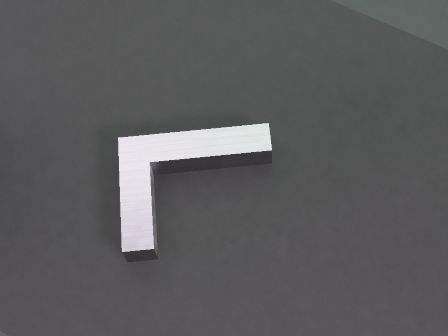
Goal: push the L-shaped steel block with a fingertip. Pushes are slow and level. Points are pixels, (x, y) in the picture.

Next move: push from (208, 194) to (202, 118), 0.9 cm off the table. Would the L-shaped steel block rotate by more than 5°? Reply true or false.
true

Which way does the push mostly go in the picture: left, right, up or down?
up
